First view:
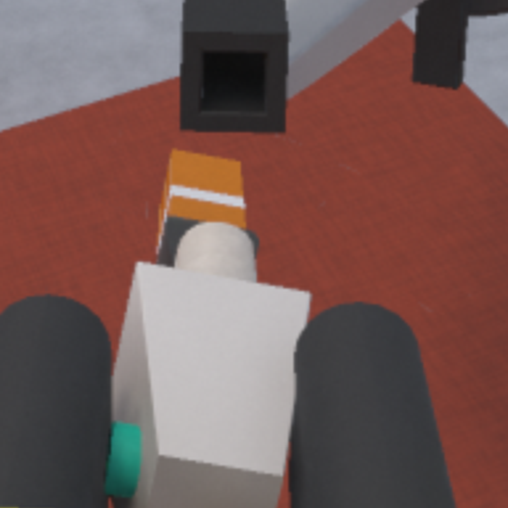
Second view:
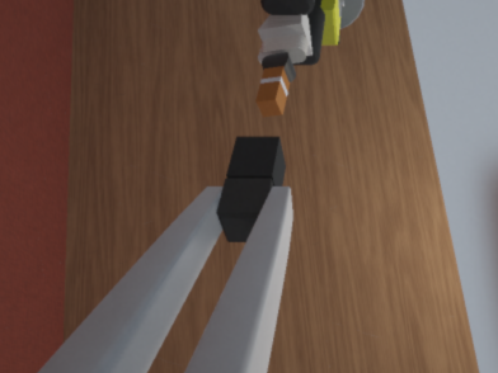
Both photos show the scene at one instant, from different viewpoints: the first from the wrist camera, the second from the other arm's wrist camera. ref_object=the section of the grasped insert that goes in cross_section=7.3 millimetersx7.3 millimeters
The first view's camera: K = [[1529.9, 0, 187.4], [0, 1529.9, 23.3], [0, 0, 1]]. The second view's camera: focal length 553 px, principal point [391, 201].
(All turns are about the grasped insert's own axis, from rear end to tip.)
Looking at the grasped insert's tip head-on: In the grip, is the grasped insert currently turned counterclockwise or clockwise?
counterclockwise
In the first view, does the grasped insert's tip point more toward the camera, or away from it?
away
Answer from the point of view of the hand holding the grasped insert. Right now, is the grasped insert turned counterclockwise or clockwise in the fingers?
clockwise
